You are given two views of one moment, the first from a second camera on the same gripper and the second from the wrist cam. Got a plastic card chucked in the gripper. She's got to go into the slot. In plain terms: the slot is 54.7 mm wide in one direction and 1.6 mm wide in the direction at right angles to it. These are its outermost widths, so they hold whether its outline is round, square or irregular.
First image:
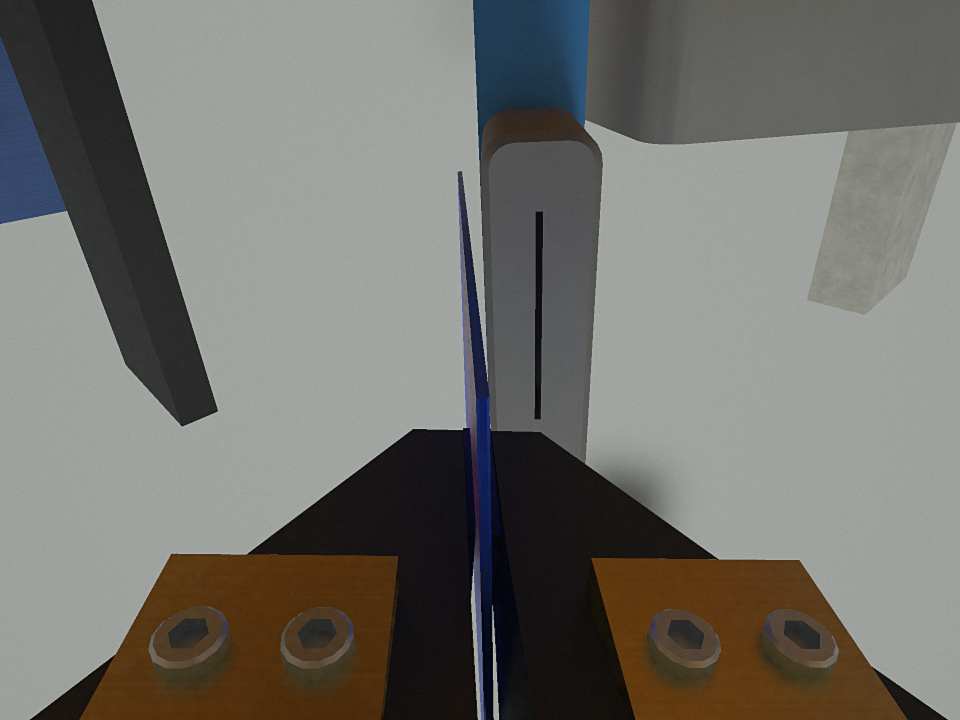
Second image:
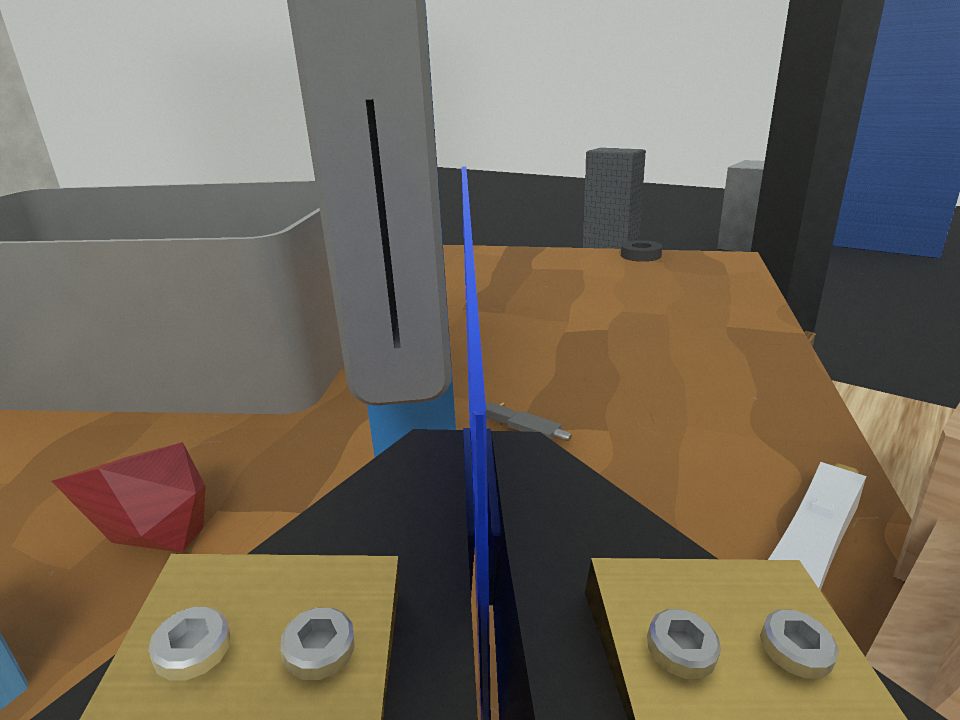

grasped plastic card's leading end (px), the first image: (464, 302)
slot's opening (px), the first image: (538, 325)
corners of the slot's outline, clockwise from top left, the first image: (535, 215), (543, 214), (540, 416), (534, 417)
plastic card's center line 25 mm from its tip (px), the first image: (467, 354)
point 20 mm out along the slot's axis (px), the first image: (545, 367)
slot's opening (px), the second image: (384, 235)
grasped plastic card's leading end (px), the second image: (467, 297)
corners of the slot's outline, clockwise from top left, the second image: (365, 103), (373, 103), (400, 345), (393, 345)
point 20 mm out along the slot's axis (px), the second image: (379, 260)
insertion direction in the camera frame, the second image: [-0.10, -0.43, 0.90]
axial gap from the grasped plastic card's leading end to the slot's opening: 12 mm
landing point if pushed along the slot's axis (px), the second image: (463, 280)
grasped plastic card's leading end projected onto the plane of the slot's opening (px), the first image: (465, 281)
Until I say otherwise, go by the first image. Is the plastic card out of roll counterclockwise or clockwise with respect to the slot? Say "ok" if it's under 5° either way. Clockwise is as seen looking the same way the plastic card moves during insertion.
ok
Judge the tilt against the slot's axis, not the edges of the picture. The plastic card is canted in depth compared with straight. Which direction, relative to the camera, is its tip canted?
Away from the camera
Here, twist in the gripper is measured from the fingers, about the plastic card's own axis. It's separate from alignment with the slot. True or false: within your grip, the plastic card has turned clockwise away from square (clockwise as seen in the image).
False
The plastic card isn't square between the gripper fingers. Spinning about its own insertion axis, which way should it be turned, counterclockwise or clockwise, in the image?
clockwise
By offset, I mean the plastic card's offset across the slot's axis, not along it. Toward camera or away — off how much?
12 mm toward the camera.
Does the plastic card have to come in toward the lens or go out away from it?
out
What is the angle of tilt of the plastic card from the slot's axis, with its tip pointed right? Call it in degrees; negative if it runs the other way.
-4
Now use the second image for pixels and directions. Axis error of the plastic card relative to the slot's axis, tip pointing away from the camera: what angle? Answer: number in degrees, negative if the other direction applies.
-3
